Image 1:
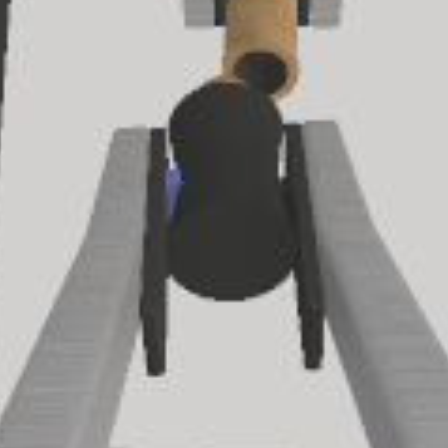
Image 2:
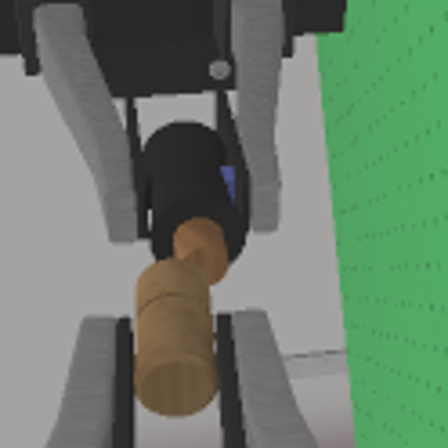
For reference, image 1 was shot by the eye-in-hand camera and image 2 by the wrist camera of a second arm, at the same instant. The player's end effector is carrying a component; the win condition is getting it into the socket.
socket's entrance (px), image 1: [260, 73]
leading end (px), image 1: [224, 98]
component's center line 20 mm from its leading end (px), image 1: [227, 184]
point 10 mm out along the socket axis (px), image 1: [259, 115]
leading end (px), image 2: [203, 268]
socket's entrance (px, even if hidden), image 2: [172, 290]
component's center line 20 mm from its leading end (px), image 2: [190, 200]
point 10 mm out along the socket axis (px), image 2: [171, 255]
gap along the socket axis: 5.9 mm
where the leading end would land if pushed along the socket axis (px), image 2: [205, 288]
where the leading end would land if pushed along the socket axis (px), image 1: [226, 74]
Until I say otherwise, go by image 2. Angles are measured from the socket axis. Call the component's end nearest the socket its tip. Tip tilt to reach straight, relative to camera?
4° toward the camera.
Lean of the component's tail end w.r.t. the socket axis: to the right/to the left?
left
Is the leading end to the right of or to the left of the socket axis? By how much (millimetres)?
5.1 mm right
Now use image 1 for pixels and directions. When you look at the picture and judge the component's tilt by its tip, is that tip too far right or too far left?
The tip is too far left.
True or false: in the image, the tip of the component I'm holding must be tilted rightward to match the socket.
True
